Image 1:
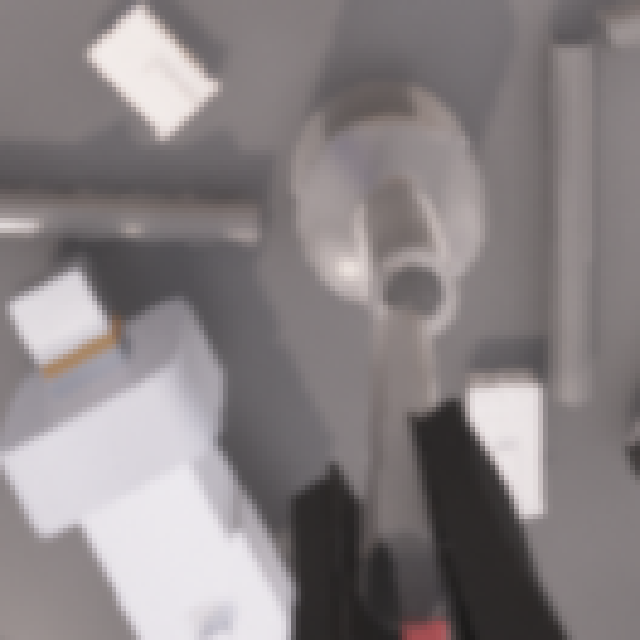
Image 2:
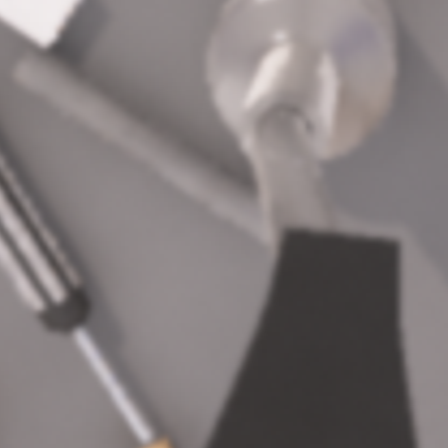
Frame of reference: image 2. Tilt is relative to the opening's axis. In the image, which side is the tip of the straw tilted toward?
Left

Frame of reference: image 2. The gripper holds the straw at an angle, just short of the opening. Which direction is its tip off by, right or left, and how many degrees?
Left, 11 degrees

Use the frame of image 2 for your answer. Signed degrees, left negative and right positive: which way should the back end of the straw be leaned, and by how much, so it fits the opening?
-11°

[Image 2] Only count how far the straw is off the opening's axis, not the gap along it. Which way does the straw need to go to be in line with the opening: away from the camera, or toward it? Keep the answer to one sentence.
It needs to go away from the camera.

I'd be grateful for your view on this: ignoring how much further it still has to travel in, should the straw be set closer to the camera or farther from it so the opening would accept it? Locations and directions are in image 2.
farther
